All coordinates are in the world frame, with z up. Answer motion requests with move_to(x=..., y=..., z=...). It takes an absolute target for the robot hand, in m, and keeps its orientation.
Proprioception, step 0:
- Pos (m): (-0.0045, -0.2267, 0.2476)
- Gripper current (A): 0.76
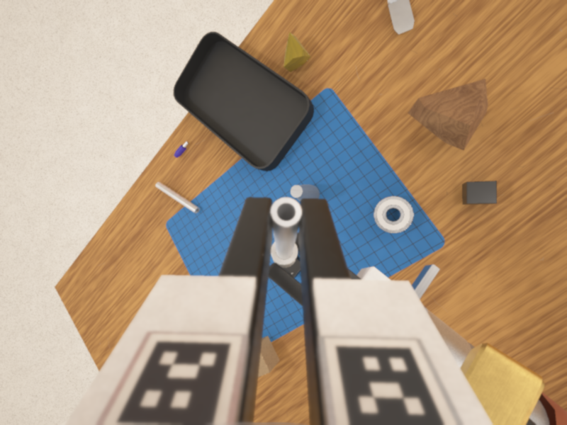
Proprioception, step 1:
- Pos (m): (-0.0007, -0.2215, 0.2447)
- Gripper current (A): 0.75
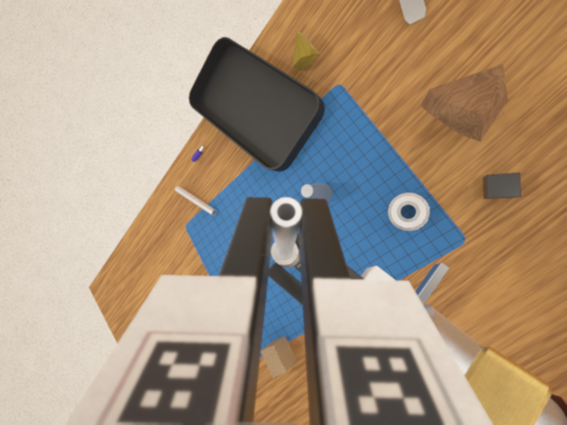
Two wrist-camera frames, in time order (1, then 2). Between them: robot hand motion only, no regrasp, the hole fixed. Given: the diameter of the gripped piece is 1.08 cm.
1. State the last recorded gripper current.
0.75 A

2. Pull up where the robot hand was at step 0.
(-0.0045, -0.2267, 0.2476)

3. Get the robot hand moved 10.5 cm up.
move_to(x=-0.0007, y=-0.2215, z=0.3497)
